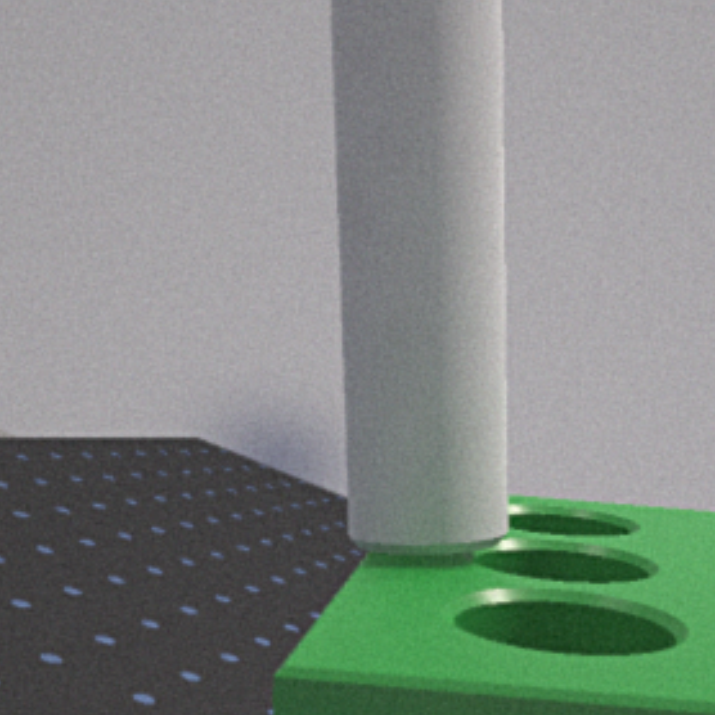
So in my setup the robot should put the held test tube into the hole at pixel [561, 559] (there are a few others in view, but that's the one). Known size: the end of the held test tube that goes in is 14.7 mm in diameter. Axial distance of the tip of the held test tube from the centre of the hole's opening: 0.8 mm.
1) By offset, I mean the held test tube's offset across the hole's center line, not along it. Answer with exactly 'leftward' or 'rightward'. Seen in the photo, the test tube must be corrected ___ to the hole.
rightward
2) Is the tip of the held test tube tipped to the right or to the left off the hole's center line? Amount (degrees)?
5.1 degrees right
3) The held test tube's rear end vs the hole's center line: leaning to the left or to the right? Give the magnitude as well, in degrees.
5.1 degrees left
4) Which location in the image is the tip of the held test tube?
(429, 542)
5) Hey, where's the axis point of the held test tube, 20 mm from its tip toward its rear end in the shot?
(423, 322)
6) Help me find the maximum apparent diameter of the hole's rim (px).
179
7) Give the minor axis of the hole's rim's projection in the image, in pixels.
37
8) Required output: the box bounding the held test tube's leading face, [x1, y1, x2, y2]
[357, 532, 499, 554]
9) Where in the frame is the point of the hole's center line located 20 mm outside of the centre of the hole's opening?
(580, 343)
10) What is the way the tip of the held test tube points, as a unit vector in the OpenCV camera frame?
[0.01, 0.99, 0.17]
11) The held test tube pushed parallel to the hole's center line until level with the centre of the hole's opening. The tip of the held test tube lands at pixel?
(428, 551)
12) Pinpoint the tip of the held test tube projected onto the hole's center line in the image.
(562, 551)
